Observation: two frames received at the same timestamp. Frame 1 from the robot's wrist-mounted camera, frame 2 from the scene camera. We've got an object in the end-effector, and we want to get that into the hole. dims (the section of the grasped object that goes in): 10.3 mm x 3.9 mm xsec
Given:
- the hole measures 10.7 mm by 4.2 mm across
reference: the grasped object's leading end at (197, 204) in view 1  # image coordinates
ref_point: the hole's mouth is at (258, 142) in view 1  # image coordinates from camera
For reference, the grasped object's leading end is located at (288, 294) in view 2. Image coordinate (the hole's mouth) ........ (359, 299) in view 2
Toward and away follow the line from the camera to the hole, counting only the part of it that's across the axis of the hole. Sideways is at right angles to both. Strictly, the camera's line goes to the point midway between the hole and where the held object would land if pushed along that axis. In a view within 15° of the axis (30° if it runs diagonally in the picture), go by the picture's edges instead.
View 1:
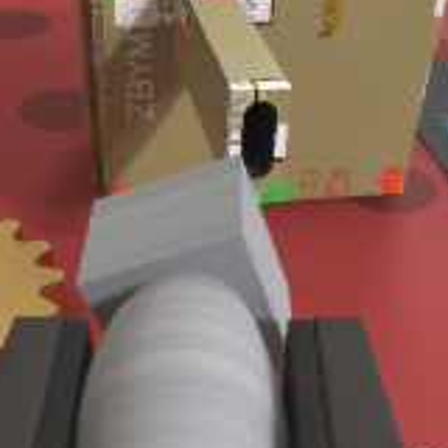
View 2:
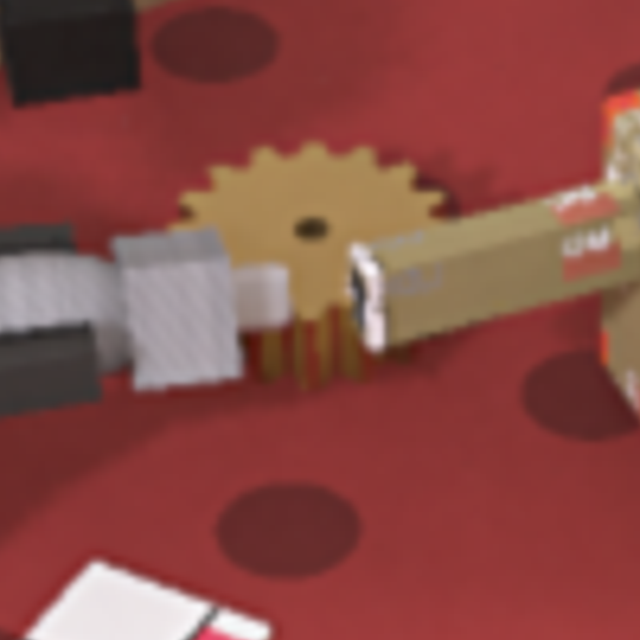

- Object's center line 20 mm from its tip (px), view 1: (193, 300)
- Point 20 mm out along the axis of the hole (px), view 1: (297, 224)
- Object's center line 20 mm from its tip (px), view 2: (158, 309)
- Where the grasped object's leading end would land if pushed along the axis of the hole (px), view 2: (337, 281)
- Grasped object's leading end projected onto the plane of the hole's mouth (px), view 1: (186, 172)

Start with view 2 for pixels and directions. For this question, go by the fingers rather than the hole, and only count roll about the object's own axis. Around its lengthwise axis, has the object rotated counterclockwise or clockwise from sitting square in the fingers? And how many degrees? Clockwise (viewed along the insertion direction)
19° counterclockwise

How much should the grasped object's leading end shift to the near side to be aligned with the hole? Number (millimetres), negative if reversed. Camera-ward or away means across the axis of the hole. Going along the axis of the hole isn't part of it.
9.7

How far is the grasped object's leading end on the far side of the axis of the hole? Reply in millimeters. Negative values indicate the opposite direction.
9.7

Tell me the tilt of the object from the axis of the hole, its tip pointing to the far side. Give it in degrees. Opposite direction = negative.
-9

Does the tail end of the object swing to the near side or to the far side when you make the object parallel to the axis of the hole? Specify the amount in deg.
9° to the near side

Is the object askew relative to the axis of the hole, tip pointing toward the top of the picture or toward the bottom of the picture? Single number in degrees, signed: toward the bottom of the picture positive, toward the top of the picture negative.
8

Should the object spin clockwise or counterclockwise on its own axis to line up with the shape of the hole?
Clockwise

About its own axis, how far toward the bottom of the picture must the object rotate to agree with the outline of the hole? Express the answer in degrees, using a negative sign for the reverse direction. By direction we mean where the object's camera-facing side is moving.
22

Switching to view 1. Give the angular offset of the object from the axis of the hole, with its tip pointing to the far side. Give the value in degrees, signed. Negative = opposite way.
5

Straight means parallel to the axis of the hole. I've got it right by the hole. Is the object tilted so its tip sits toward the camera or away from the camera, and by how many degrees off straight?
Tip away from the camera, 5°

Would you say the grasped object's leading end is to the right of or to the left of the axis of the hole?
Left

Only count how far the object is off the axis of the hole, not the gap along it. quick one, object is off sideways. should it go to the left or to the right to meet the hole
to the right
